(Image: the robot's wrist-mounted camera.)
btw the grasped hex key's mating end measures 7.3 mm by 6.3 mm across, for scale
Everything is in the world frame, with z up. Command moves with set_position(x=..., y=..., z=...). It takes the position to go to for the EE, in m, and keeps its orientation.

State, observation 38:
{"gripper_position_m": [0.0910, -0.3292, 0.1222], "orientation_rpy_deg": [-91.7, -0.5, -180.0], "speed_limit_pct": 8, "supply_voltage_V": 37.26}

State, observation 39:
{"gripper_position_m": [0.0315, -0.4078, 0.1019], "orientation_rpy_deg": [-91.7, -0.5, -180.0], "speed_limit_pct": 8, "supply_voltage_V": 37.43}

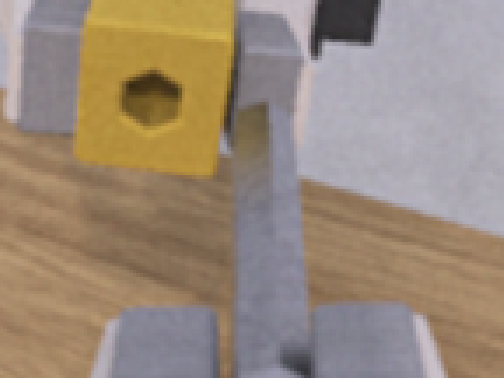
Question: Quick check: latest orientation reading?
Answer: [-91.7, -0.5, -180.0]
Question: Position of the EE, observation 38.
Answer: [0.0910, -0.3292, 0.1222]
